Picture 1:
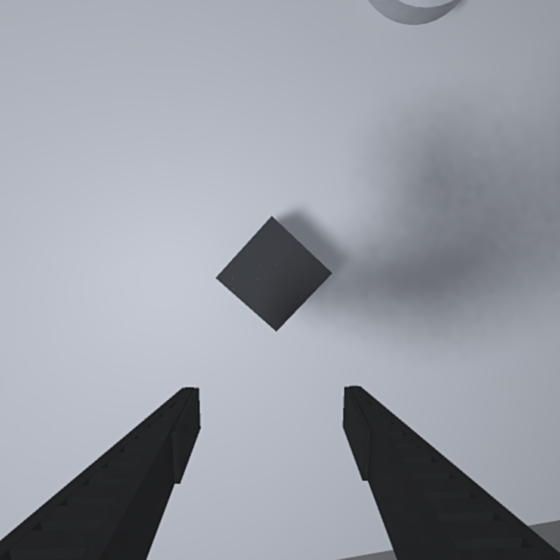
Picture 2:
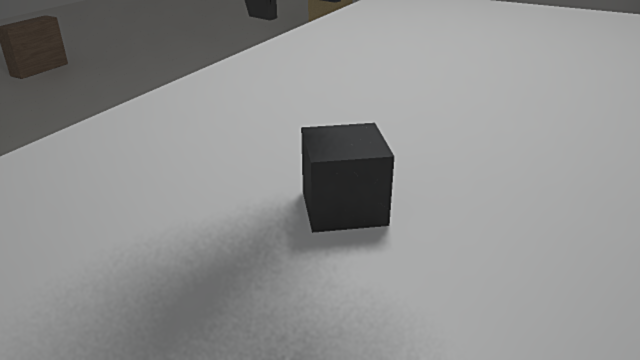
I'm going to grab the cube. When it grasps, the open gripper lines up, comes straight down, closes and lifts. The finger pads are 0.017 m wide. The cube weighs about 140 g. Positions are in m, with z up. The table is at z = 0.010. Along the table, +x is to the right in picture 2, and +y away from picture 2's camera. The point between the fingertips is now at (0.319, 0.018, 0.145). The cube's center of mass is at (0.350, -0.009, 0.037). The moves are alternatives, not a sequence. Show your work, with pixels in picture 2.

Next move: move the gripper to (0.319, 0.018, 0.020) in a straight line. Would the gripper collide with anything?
Path of the gripper's tip: (297, 8) to (301, 177)
Height above the table: 0.135 m to 0.010 m
Nothing is in the way.
Answer: No

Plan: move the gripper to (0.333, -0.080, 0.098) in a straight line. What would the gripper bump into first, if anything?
Path of the gripper's tip: (297, 8) to (319, 141)
Height above the table: 0.135 m to 0.088 m
Nothing is in the way.
Answer: Nothing
